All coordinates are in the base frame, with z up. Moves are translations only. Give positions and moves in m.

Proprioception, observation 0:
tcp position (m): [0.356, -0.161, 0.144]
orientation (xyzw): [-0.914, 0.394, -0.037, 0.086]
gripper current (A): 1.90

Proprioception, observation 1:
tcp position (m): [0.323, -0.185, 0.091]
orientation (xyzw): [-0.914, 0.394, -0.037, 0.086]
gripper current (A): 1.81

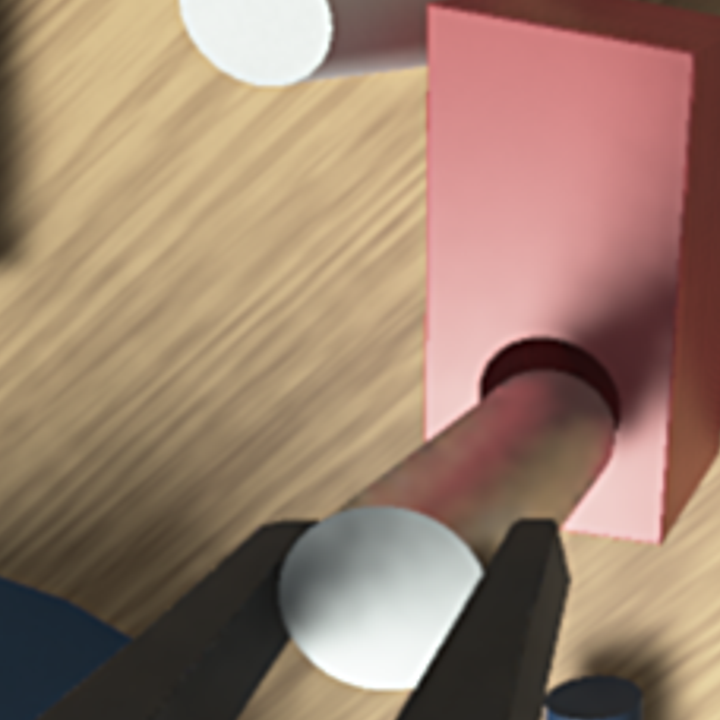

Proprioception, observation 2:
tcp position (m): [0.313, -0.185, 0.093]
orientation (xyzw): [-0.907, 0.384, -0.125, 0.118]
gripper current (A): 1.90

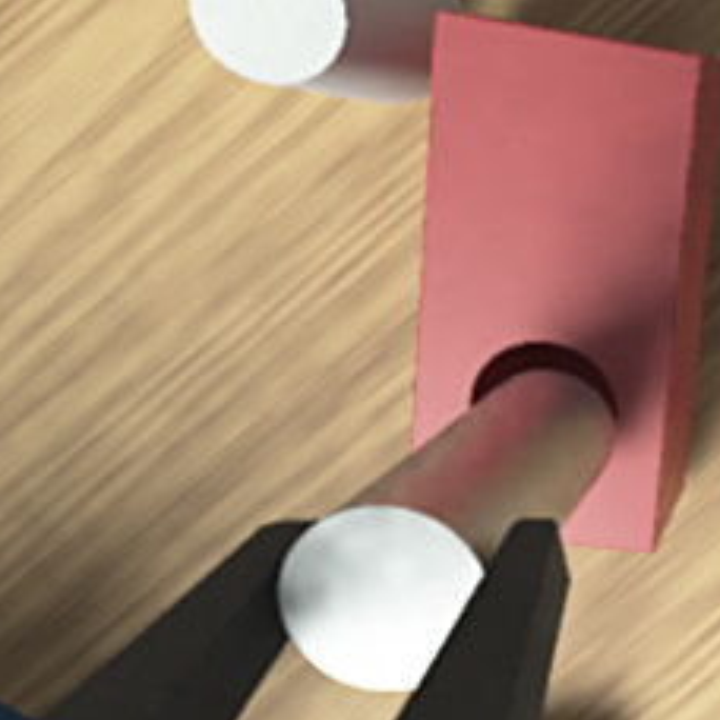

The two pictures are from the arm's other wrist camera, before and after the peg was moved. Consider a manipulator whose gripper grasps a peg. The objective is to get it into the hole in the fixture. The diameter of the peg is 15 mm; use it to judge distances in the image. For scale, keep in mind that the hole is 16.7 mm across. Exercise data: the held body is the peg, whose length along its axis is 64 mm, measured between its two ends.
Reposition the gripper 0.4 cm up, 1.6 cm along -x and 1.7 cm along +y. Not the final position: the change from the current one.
[-0.016, 0.017, 0.004]
